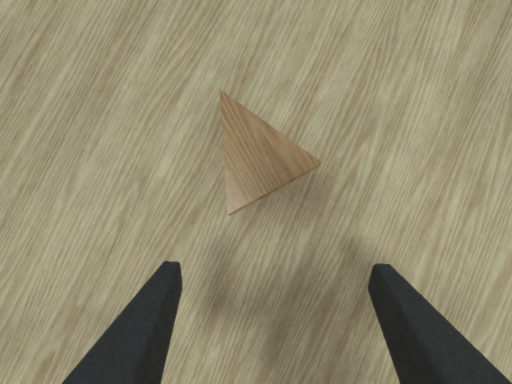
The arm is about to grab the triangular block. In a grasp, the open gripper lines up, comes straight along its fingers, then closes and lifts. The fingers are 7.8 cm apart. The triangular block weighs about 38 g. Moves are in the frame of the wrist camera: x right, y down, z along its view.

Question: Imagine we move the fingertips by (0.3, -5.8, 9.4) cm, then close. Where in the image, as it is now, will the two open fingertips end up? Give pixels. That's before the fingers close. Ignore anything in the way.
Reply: (216, 156) and (328, 158)

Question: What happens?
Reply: It's held firmly, and lifts cleanly.
